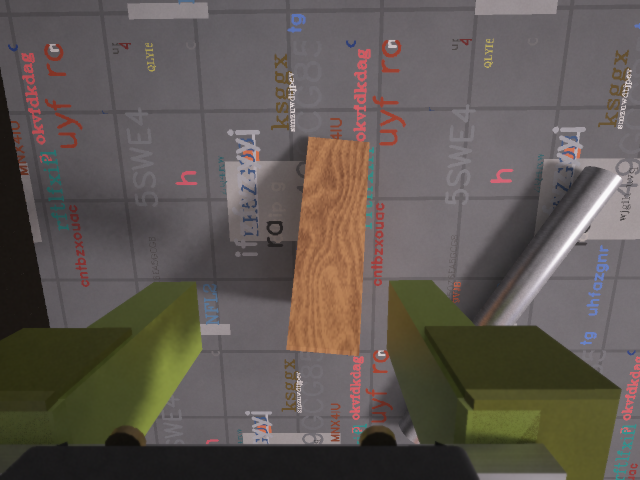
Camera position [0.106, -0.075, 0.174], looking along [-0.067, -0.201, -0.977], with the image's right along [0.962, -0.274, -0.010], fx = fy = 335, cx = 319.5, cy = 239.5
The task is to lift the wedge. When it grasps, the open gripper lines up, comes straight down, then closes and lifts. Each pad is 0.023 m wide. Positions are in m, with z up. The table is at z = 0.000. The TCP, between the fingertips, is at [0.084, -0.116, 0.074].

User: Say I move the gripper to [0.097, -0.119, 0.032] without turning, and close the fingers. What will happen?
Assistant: It's held firmly, and lifts cleanly.

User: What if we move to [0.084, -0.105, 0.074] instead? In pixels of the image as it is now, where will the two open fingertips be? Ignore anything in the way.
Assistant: [187, 281] and [378, 280]

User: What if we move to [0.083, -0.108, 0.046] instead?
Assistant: [217, 266] and [367, 264]

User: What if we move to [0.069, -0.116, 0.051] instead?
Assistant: [186, 299] and [339, 298]

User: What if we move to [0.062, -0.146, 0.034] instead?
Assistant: [209, 346] and [339, 345]
